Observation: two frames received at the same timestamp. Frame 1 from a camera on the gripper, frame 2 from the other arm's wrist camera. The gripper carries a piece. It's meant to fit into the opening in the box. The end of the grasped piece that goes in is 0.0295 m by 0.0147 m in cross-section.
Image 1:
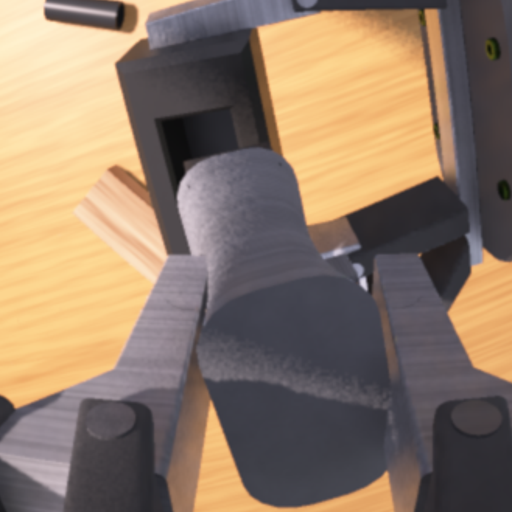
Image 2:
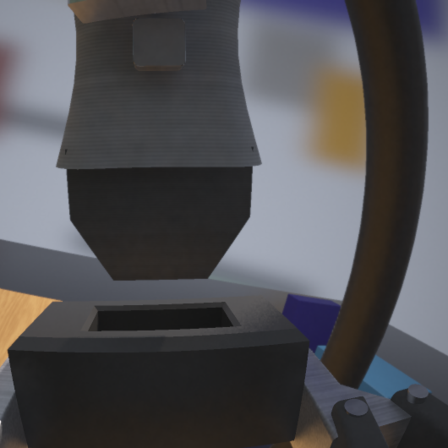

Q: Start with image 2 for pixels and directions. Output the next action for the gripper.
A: Tilt the piece's tail end 12 degrees farther from the camera, pivoting on its tip. Move the piece 6.5 mm farther from the camera. Then slide it straight in.
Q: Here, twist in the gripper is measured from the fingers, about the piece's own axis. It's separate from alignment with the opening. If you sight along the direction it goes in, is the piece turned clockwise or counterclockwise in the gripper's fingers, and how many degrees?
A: Counterclockwise, 11 degrees
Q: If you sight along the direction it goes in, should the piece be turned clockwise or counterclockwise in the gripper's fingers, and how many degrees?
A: Clockwise, 11 degrees
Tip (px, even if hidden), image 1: (235, 200)
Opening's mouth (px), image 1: (210, 181)
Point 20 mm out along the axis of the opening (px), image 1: (197, 226)
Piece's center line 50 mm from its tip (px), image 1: (286, 350)
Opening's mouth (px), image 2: (160, 315)
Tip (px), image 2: (160, 270)
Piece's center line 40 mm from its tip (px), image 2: (157, 52)
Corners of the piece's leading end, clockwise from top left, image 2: (117, 262), (201, 261), (207, 278), (113, 280)
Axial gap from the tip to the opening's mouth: 11.4 mm
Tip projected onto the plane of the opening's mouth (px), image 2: (161, 326)
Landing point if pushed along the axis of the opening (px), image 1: (239, 176)
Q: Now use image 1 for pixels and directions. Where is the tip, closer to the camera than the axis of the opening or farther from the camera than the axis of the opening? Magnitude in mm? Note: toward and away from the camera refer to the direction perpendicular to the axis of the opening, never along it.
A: Closer, 2.8 mm
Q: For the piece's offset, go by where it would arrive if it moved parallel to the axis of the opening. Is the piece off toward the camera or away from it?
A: toward
